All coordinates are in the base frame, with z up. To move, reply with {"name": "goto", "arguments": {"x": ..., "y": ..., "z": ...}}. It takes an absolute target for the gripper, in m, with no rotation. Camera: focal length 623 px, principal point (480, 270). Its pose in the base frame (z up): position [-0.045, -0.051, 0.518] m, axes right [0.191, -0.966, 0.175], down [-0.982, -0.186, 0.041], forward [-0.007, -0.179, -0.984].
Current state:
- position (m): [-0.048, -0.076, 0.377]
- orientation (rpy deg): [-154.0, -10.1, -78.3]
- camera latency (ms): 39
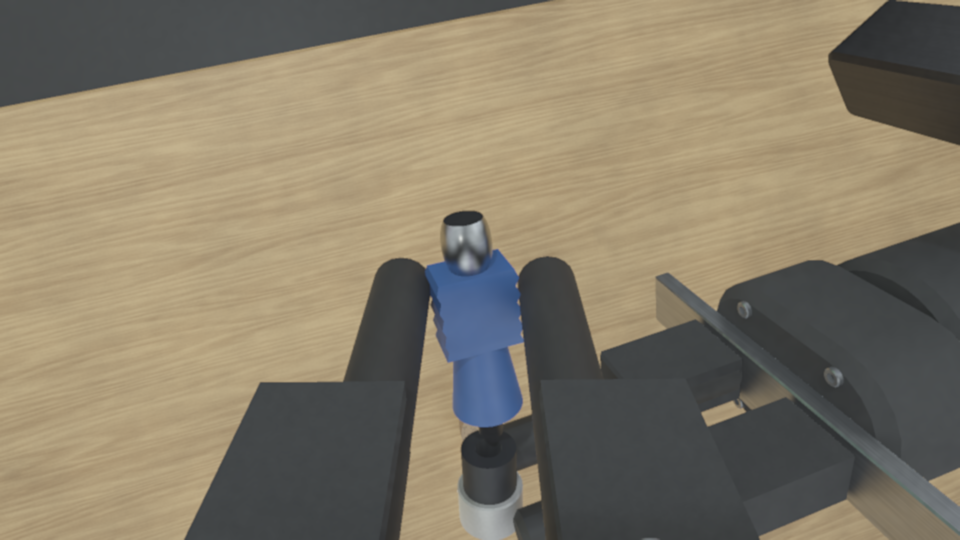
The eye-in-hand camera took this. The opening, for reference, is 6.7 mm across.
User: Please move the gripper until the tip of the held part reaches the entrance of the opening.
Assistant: {"name": "goto", "arguments": {"x": -0.050, "y": -0.075, "z": 0.378}}
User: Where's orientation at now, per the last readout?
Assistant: [-154.0, -10.1, -78.3]
